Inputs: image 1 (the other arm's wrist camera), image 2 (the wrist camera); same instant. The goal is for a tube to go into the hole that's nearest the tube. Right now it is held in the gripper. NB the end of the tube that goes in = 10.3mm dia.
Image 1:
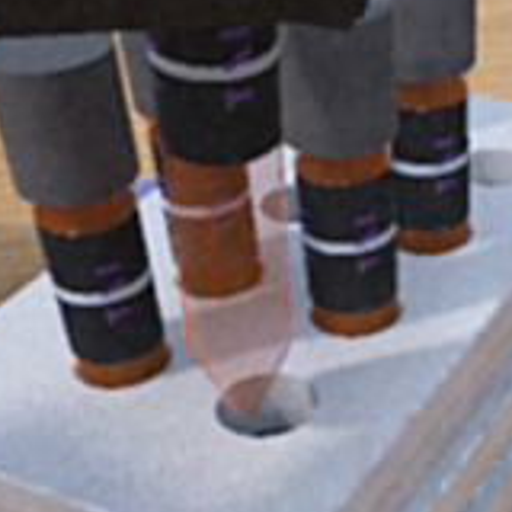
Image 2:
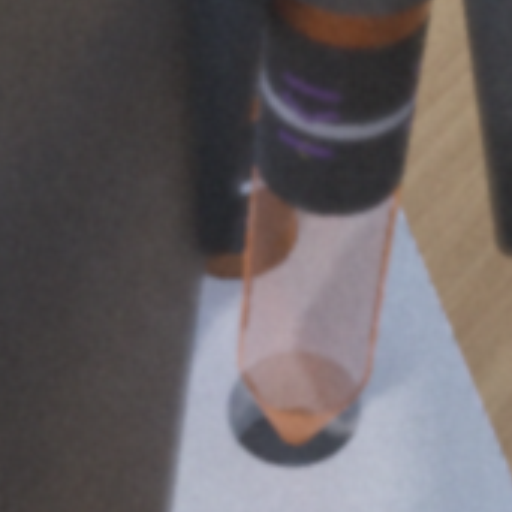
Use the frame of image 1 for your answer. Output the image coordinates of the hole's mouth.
(266,404)
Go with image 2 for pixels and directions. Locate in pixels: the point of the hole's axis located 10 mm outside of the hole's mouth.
(291,331)
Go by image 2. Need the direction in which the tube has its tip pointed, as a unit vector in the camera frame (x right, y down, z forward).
[-0.09, 0.78, 0.62]
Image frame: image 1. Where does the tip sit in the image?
(245,408)
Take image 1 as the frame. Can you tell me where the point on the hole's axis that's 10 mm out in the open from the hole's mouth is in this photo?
(254,326)
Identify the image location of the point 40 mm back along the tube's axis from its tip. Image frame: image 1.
(213,42)
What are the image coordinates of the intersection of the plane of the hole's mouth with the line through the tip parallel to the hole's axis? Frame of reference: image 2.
(296,439)
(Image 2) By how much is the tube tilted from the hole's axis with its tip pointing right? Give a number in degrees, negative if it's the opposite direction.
-5
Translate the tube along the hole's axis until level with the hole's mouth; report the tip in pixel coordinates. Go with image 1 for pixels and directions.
(247,418)
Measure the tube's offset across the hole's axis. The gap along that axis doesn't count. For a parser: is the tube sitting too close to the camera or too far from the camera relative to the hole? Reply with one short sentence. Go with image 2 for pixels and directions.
It is too close to the camera.
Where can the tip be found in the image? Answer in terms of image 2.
(295,429)
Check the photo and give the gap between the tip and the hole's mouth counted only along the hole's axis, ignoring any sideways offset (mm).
1.3 mm
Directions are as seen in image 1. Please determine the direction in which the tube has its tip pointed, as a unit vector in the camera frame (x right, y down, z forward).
[-0.05, 0.72, 0.69]
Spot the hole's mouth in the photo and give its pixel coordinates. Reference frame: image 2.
(294,407)
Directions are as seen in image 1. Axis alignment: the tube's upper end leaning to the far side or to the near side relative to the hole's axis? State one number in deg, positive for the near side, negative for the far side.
4
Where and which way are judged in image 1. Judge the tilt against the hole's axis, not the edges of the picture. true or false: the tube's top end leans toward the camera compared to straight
true
